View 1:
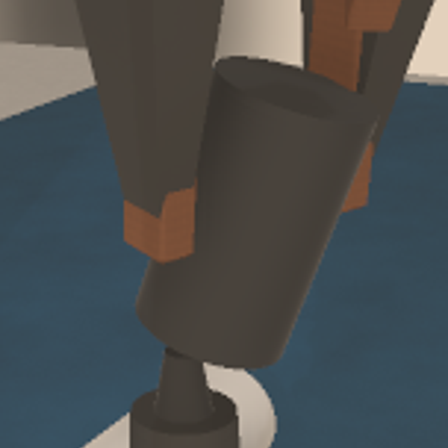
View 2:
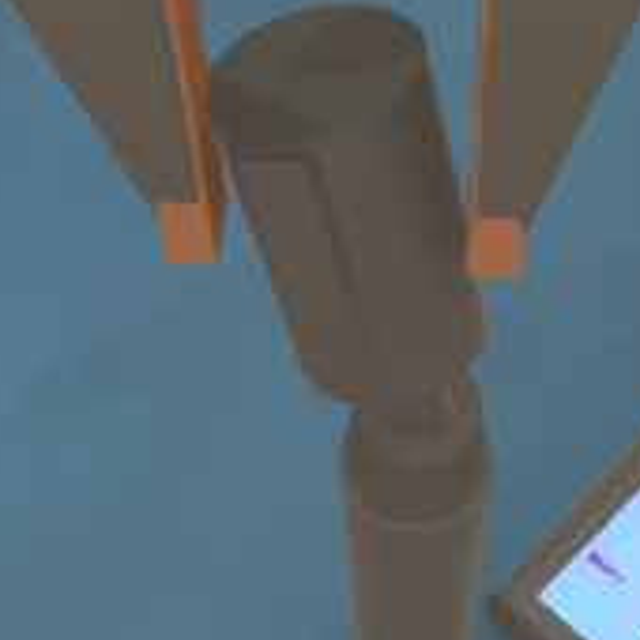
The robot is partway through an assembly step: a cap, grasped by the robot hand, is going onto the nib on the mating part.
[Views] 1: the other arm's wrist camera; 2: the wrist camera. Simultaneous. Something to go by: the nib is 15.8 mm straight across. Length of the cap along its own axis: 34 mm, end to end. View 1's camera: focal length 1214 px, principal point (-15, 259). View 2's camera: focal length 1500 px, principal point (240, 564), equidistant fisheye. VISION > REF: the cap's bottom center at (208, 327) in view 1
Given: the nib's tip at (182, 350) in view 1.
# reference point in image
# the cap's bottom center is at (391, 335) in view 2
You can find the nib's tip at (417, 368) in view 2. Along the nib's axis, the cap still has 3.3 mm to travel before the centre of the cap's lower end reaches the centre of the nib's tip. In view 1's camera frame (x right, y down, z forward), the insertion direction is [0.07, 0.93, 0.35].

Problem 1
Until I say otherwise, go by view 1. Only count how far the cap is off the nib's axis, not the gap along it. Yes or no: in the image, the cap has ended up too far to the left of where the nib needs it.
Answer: No

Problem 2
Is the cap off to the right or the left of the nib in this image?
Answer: The right

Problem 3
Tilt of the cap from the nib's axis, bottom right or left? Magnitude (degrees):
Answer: 18° left

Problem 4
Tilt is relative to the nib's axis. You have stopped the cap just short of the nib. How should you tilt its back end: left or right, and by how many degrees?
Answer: Left, 18°

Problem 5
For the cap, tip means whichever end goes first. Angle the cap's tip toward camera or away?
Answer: toward

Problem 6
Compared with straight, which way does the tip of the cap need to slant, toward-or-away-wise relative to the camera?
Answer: Toward the camera

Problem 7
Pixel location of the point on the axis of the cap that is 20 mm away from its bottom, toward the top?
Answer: (258, 191)

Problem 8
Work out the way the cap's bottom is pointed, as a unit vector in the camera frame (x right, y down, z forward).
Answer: [-0.23, 0.87, 0.45]

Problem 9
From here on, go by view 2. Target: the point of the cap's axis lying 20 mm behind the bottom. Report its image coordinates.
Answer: (348, 186)

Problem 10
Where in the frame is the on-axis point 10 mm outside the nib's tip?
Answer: (418, 319)

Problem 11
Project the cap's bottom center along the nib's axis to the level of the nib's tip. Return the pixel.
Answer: (391, 351)

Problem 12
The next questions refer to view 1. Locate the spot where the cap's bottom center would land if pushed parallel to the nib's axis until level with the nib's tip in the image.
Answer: (208, 349)

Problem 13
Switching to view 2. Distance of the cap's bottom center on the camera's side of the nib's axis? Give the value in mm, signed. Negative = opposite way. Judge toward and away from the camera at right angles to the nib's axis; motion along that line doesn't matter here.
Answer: -2
